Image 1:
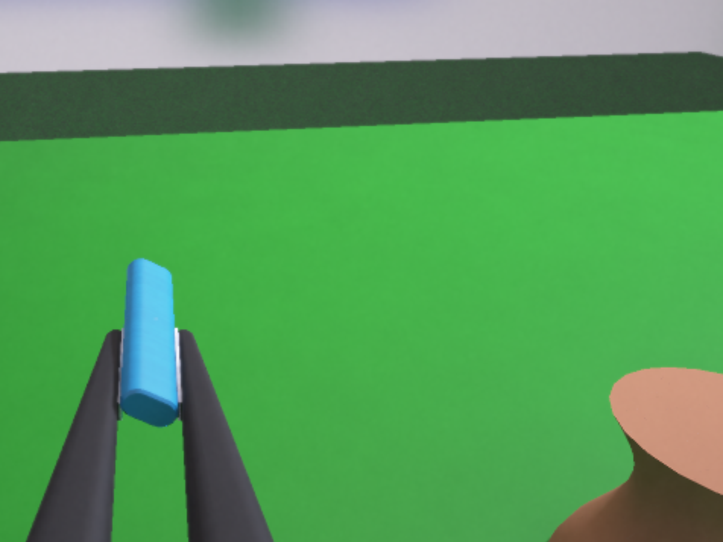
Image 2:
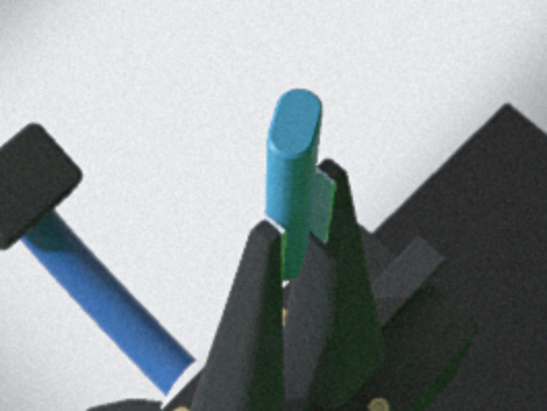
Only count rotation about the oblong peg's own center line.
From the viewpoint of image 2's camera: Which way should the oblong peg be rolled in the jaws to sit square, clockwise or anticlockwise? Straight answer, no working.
Clockwise
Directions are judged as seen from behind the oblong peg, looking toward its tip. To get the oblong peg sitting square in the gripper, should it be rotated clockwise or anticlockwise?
Anticlockwise
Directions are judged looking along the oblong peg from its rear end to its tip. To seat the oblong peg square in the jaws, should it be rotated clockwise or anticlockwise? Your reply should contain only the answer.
Anticlockwise
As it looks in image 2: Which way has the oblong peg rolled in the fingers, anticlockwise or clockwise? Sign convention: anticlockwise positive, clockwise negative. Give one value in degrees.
+28
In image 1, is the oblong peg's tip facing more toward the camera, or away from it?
Away
